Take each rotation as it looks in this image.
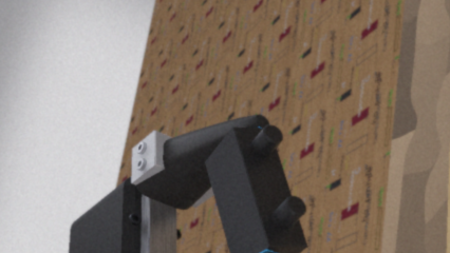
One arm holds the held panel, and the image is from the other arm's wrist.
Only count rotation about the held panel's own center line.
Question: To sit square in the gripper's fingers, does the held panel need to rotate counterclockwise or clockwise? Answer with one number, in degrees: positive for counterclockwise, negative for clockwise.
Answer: -13.5
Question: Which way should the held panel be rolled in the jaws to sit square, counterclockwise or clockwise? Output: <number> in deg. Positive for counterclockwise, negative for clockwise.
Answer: -13.5
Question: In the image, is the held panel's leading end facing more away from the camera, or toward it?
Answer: Toward
